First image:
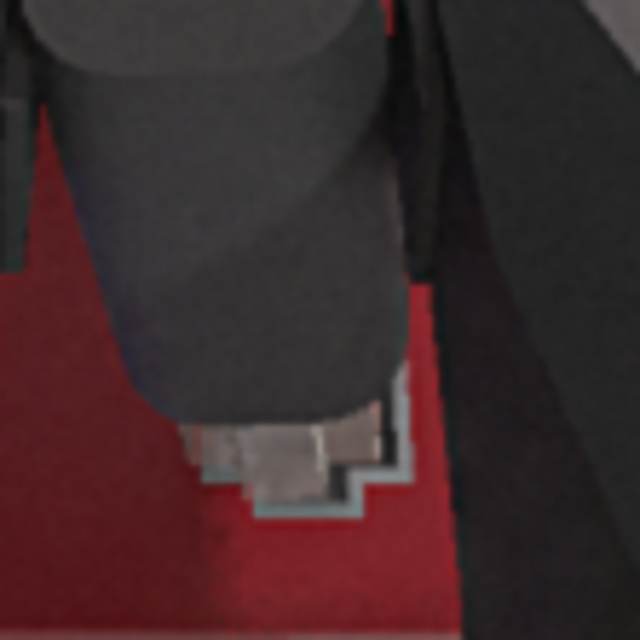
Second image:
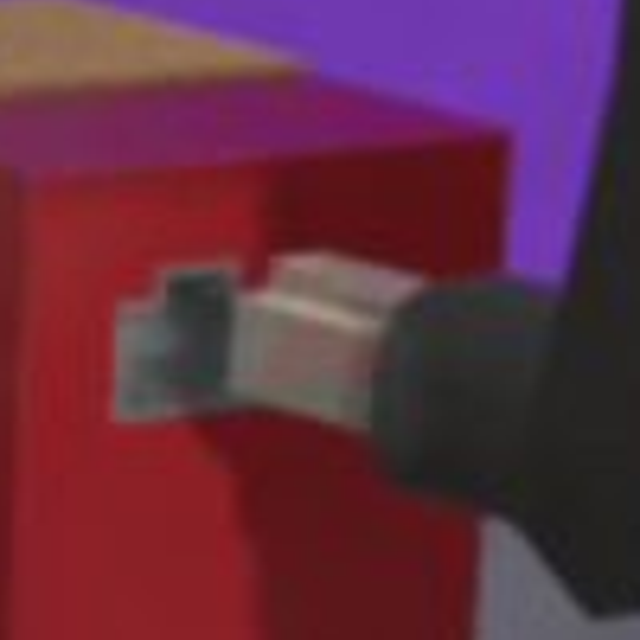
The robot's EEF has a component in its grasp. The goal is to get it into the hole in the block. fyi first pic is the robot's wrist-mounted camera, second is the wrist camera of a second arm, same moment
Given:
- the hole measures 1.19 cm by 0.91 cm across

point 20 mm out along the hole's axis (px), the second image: (372, 419)
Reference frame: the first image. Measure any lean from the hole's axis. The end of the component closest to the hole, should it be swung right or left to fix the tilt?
It should be swung left.
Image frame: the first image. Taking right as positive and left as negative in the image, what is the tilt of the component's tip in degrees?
7.7°
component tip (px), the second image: (288, 334)
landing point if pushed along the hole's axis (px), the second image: (217, 308)
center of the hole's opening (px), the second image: (193, 353)
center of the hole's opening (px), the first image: (305, 418)
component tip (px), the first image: (285, 413)
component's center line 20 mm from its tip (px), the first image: (257, 271)
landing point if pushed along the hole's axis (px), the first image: (277, 463)
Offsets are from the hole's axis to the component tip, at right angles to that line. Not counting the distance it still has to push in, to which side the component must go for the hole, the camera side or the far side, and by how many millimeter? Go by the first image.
To the far side, 3 mm.
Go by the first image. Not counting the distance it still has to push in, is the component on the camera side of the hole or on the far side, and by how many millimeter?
On the camera side, 3 mm.
